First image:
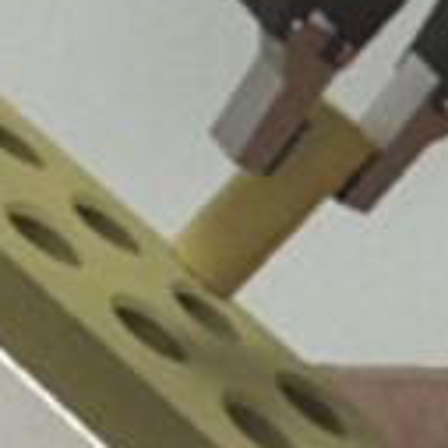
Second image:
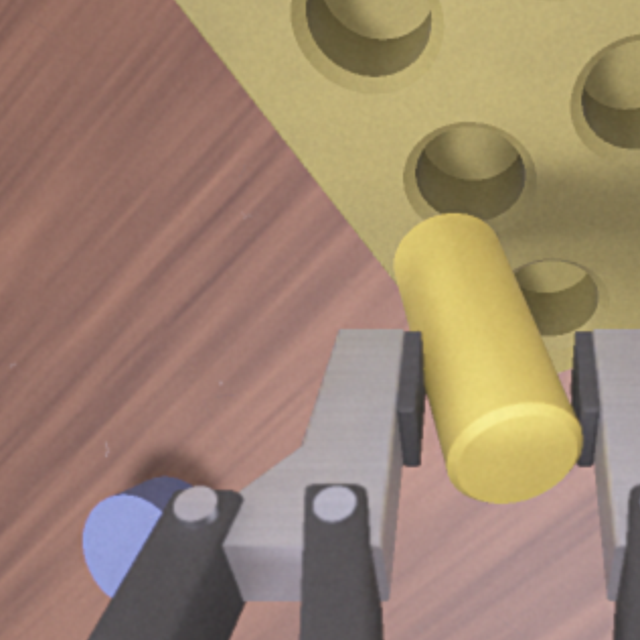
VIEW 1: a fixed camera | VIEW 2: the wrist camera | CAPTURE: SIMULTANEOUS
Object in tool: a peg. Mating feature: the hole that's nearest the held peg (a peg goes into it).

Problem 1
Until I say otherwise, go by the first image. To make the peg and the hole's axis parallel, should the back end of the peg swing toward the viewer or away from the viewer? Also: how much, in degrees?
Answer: 12° toward

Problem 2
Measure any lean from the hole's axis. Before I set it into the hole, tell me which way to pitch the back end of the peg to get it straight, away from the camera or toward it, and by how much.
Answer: Toward the camera by 12°

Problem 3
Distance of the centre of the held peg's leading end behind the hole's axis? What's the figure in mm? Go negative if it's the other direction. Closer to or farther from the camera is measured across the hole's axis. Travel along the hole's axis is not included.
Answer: -5.0

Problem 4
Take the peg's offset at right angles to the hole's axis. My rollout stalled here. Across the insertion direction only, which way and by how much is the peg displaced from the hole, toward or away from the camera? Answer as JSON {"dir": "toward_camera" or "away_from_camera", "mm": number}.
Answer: {"dir": "toward_camera", "mm": 5.0}
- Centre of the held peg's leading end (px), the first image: [195, 274]
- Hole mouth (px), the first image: [155, 328]
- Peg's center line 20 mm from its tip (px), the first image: [261, 206]
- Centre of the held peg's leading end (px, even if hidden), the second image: [447, 257]
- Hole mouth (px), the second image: [470, 182]
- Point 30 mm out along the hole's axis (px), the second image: [465, 291]
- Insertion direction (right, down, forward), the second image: [0.00, -0.69, 0.73]
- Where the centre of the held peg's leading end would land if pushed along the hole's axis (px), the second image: [451, 199]
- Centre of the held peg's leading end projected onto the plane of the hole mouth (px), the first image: [151, 335]

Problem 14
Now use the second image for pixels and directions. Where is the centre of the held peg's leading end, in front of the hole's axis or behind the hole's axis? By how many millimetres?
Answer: 3.8 mm behind

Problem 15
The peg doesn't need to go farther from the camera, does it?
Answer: No, it doesn't.

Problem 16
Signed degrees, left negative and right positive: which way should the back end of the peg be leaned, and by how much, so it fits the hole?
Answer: -13°

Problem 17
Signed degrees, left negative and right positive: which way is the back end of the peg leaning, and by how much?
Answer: +13°
